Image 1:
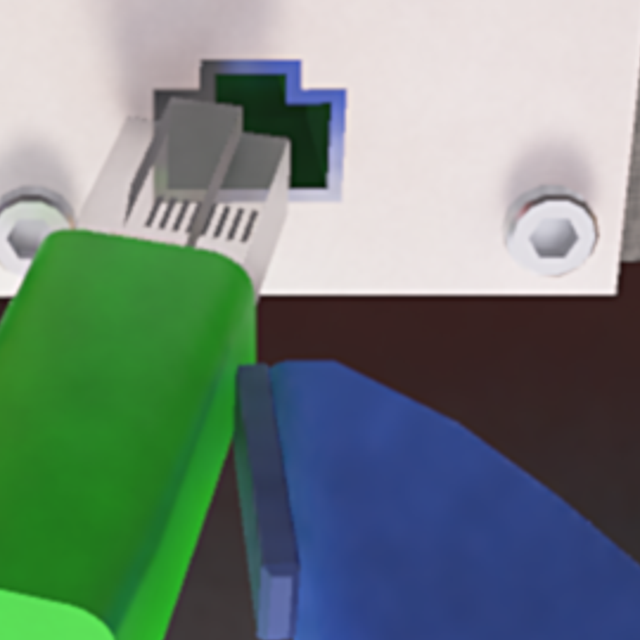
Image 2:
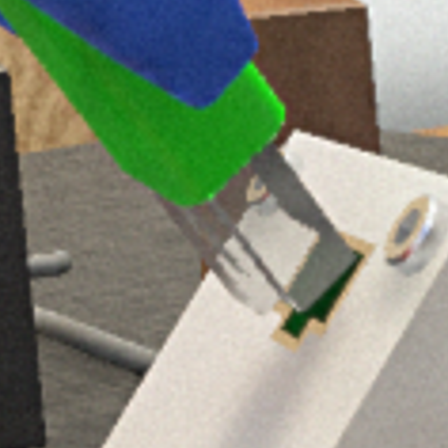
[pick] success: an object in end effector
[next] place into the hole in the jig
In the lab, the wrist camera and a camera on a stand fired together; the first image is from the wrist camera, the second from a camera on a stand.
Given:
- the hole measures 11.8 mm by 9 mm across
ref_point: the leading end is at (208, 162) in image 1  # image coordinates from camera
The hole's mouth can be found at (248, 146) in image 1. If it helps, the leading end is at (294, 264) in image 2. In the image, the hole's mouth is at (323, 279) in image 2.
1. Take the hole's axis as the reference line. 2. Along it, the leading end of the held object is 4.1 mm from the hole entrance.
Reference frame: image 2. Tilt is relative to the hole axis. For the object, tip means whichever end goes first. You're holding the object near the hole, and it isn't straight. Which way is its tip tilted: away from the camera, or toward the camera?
away

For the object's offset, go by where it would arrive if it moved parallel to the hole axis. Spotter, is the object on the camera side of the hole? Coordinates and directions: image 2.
Yes

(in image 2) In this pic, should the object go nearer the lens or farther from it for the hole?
Farther

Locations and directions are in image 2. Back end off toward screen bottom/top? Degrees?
Toward screen top, 17.2°

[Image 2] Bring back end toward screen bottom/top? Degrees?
Toward screen bottom, 17.2°

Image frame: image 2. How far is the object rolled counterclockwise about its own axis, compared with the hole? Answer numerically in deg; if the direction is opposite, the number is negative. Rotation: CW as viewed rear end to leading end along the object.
0.5

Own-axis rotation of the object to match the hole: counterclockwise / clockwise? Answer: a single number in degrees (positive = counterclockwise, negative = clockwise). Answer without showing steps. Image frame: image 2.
-0.5
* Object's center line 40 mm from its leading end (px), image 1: (20, 610)
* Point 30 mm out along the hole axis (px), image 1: (288, 338)
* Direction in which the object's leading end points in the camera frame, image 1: [0.30, -0.59, 0.75]
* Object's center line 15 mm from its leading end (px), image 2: (204, 143)
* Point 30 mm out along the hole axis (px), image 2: (35, 98)
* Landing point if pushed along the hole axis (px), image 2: (332, 288)
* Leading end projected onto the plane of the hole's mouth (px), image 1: (205, 141)

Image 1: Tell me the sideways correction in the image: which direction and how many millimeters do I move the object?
Right, 3.0 mm

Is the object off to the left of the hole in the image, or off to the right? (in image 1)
It's off to the left.
